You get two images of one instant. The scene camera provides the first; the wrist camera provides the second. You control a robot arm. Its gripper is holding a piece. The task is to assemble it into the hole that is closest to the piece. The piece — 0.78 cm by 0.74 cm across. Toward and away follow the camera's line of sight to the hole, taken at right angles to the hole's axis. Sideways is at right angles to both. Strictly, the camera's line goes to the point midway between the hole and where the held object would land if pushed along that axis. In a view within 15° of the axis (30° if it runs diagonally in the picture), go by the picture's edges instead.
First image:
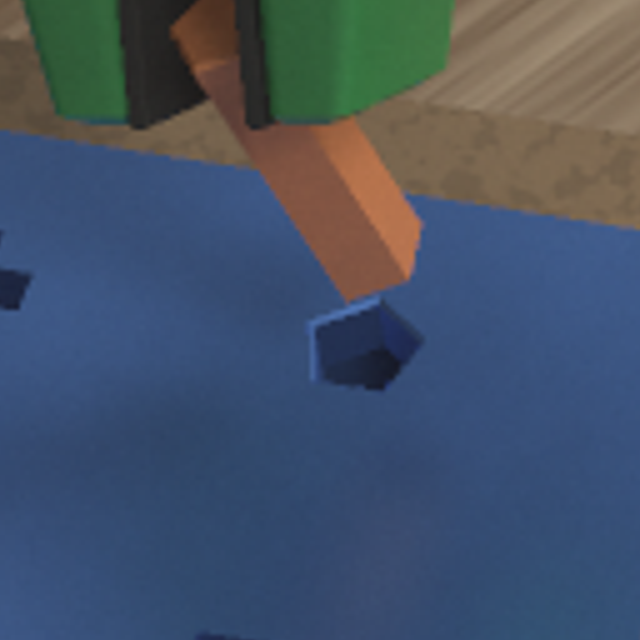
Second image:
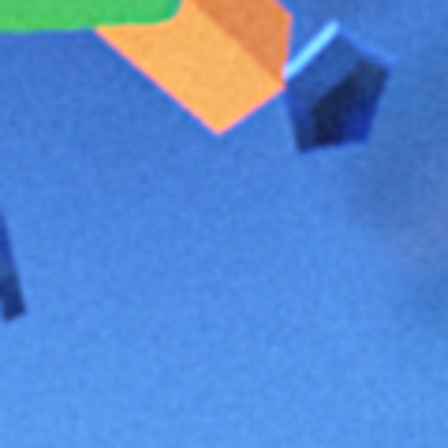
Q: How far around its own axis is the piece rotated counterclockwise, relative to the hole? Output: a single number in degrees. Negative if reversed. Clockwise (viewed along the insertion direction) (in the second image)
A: 22
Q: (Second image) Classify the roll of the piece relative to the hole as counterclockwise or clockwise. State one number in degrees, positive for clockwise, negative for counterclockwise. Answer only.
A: -22
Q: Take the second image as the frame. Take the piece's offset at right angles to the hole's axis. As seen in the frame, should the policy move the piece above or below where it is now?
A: Above
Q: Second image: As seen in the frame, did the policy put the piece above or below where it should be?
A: Below
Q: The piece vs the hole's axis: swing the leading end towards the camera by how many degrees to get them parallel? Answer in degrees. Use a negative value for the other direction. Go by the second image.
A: -16
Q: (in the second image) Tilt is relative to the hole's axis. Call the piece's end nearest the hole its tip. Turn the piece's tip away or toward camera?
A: away
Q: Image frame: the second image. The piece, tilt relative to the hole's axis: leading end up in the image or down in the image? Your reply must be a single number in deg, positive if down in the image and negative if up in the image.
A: 3
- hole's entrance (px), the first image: (361,346)
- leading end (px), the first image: (375,258)
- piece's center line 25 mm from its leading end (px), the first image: (240,53)
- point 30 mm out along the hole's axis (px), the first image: (319,82)
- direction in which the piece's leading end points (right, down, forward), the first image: [0.29, 0.61, 0.74]
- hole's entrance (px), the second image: (331,92)
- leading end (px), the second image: (245,72)
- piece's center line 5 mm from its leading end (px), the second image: (197,28)
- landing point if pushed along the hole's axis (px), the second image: (325,135)
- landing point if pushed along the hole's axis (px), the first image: (391,363)
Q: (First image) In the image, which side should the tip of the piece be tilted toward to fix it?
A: Left
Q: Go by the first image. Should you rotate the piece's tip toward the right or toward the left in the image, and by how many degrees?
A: Toward the left, 16°
